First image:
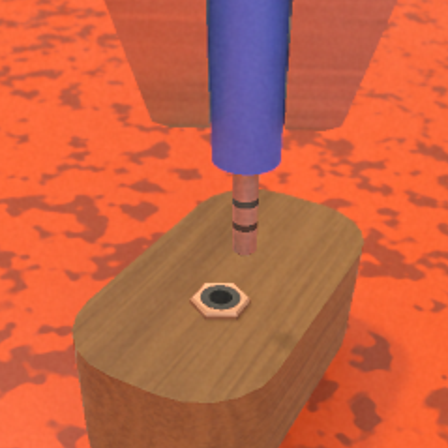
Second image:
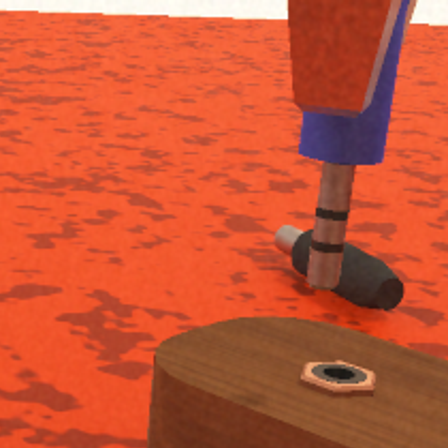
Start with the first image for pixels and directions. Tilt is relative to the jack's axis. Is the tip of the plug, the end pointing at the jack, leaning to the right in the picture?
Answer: Yes

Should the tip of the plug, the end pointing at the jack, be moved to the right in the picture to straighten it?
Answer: No

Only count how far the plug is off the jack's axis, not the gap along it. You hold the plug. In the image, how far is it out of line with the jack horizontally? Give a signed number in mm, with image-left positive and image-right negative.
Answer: -3.2 mm

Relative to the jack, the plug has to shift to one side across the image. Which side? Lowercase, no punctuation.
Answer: left

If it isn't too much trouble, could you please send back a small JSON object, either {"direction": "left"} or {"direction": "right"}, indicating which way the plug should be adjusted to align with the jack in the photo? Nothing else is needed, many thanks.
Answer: {"direction": "left"}

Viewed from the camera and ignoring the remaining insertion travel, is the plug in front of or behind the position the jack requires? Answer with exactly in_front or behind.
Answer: in_front

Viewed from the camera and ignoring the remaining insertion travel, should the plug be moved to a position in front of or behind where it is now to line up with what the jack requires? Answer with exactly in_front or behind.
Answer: behind
